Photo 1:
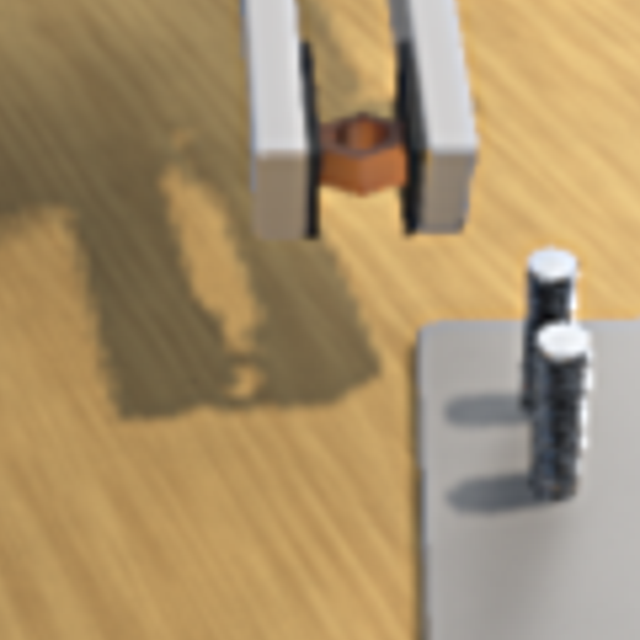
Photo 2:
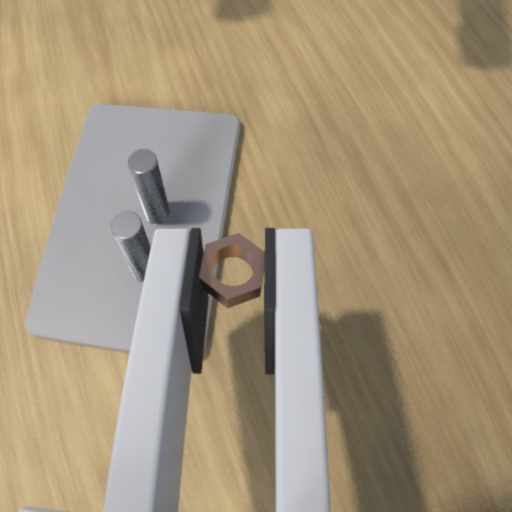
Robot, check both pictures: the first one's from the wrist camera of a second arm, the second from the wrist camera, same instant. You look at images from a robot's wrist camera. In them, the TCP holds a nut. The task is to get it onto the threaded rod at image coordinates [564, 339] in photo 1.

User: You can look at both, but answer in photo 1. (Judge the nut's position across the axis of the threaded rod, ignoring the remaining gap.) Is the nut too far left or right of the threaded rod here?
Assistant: left
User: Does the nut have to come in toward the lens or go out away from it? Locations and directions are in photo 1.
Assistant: in
